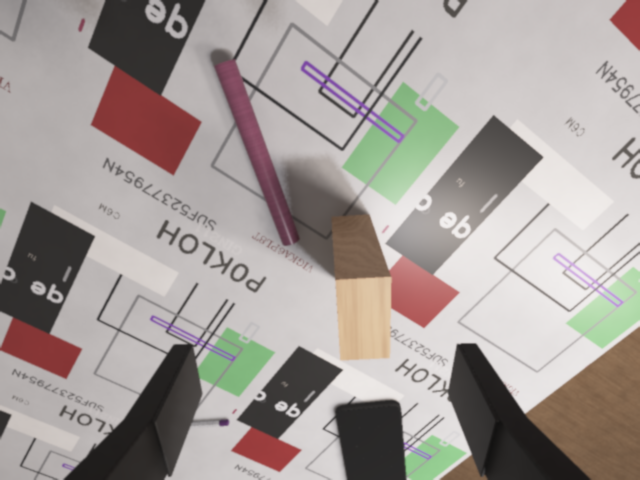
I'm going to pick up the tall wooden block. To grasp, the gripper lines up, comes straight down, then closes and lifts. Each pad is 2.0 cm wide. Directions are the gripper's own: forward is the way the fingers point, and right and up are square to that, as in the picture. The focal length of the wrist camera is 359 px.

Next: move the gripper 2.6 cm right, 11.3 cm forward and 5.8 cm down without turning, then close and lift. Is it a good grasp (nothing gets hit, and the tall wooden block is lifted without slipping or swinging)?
Yes.

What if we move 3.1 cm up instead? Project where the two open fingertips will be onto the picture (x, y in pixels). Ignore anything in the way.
[181, 283] and [467, 282]

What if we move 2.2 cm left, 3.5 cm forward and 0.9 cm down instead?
[175, 323] and [367, 322]

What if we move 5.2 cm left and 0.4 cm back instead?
[24, 379] and [283, 379]

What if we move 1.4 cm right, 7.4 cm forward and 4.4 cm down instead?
[278, 331] and [422, 330]

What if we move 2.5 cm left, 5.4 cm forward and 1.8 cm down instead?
[186, 313] and [354, 313]

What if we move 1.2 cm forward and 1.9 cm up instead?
[201, 297] and [447, 296]

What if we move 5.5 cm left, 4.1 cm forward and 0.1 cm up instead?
[97, 294] and [286, 293]
